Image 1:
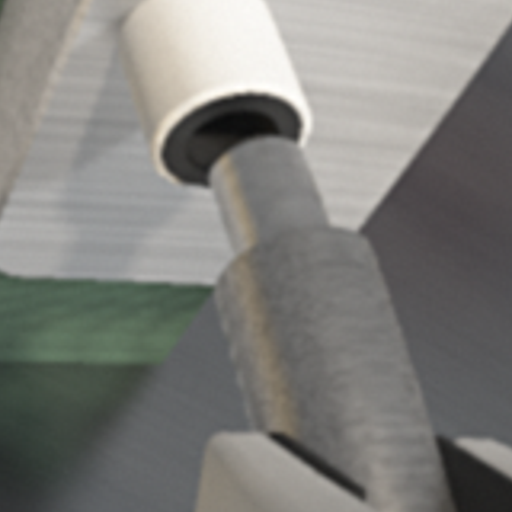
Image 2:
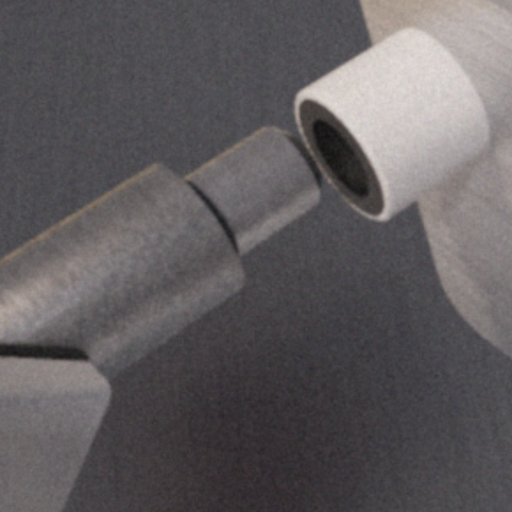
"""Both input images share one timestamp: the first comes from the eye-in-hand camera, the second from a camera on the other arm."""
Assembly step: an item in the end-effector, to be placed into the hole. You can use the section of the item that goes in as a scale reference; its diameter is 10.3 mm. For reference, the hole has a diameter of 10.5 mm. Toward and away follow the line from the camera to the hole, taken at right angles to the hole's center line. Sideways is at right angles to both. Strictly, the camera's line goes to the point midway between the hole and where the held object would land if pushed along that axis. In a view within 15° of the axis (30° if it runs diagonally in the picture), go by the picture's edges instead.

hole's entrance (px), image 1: (232, 141)
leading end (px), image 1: (253, 158)
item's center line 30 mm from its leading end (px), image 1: (340, 426)
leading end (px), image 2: (301, 158)
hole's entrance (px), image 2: (341, 158)
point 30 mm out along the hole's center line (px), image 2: (113, 305)
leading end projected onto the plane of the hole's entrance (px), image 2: (333, 138)
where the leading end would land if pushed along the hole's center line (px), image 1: (241, 123)
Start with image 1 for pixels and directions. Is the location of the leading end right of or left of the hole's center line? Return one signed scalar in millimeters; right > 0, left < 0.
1.6
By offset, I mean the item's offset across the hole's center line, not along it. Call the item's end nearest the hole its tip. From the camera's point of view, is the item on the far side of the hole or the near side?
The near side
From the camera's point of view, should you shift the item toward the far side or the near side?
The far side
